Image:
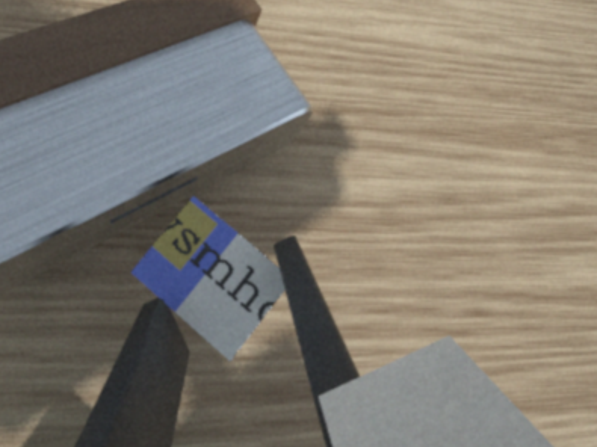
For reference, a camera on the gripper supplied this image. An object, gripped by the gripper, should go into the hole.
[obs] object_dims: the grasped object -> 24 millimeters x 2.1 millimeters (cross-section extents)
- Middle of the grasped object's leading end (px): (163, 233)
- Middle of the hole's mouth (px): (155, 199)
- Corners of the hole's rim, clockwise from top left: (110, 220), (198, 175), (196, 180), (110, 224)
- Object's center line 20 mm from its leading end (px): (224, 286)
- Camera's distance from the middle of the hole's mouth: 13.6 cm
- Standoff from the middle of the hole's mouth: 8.9 mm
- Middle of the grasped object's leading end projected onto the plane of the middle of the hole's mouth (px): (146, 203)
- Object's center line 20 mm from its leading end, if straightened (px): (203, 305)
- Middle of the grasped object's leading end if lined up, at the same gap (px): (172, 228)

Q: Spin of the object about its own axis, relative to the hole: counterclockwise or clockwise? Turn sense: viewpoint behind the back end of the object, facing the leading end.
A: Counterclockwise

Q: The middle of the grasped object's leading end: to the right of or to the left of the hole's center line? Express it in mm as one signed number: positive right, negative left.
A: -2.5

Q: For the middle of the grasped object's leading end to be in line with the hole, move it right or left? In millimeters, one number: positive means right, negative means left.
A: +2.5

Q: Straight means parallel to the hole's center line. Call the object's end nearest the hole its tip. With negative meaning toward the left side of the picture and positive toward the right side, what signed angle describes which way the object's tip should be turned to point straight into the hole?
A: +19°

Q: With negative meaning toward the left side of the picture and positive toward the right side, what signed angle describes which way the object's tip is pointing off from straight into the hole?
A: -19°
